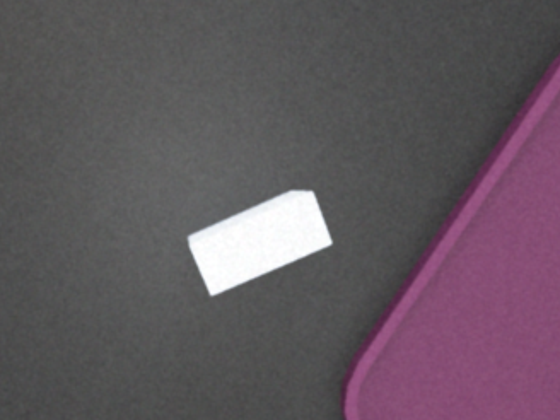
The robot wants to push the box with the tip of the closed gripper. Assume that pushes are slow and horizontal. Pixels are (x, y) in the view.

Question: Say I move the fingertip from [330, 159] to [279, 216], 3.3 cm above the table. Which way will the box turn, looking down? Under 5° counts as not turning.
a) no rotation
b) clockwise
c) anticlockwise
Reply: a
